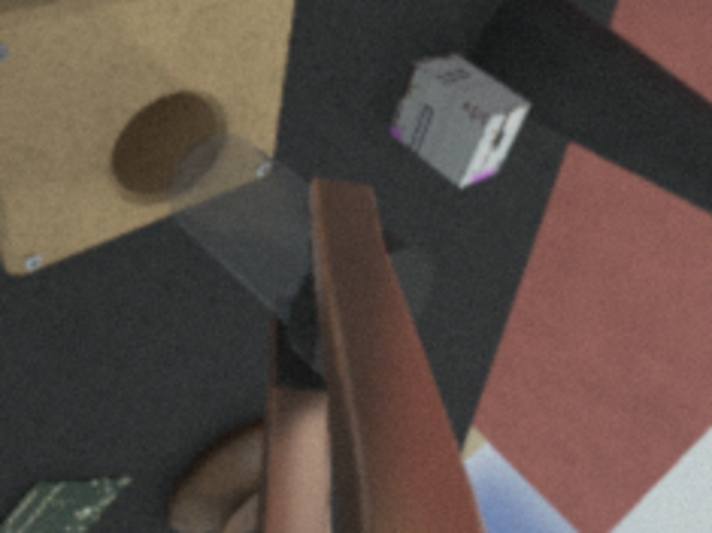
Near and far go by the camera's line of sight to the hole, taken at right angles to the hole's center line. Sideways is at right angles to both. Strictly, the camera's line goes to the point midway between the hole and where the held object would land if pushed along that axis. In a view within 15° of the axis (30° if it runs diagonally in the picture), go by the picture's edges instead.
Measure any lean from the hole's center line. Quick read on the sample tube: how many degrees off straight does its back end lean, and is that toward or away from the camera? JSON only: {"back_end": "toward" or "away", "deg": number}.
{"back_end": "toward", "deg": 6.5}
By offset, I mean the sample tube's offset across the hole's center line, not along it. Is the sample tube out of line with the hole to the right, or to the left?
right
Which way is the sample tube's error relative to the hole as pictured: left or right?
Right
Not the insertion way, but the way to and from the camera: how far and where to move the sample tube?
12.1 mm closer to the camera
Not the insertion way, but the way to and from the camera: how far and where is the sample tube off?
12.1 mm too far from the camera
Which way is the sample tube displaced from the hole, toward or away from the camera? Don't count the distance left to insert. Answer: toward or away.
away
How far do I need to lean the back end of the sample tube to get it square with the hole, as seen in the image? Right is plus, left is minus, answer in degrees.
-4.5°
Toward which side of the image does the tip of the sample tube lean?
Left
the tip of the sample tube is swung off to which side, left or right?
left
